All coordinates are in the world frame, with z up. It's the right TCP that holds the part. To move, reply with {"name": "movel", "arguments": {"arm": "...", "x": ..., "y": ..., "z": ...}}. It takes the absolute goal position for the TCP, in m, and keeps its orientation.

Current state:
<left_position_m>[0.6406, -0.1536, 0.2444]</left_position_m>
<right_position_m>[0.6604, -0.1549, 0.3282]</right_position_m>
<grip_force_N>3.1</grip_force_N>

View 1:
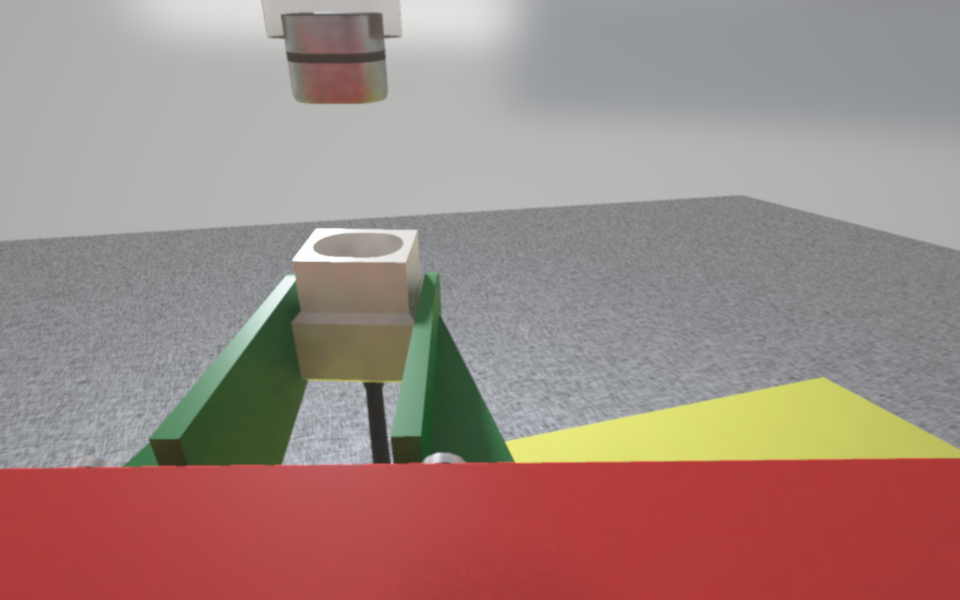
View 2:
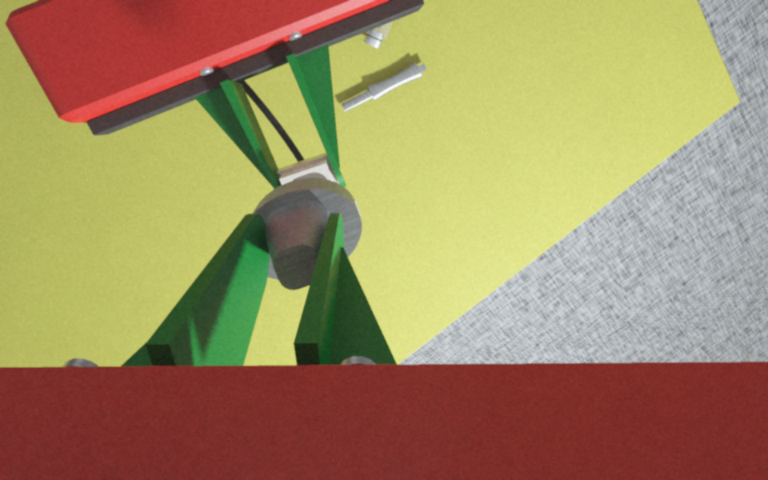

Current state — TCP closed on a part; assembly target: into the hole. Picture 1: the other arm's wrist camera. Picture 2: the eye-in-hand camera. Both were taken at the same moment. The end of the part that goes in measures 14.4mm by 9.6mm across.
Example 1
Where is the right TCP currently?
[0.6604, -0.1549, 0.3282]

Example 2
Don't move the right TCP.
{"name": "movel", "arguments": {"arm": "right", "x": 0.6604, "y": -0.1549, "z": 0.3282}}
